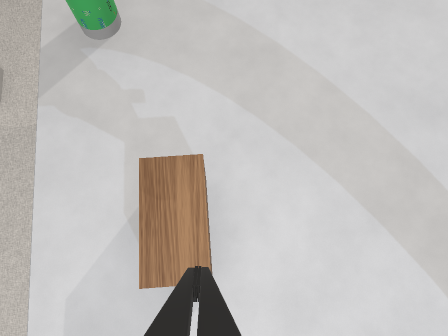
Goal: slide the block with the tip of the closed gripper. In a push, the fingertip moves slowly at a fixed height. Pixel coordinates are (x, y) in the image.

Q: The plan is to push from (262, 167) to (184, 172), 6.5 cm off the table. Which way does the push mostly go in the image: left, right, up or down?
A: left

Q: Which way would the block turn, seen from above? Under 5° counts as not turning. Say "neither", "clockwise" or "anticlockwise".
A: anticlockwise
